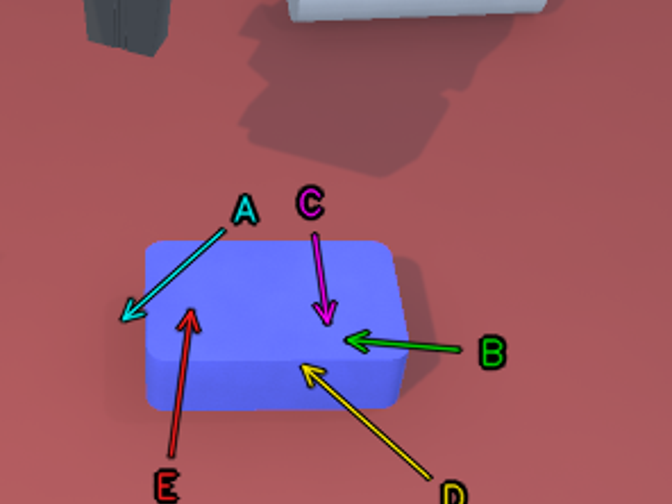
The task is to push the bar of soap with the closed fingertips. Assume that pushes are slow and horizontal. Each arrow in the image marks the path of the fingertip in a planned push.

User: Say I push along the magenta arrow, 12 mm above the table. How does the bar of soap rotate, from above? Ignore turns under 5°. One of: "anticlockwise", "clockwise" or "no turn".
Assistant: clockwise
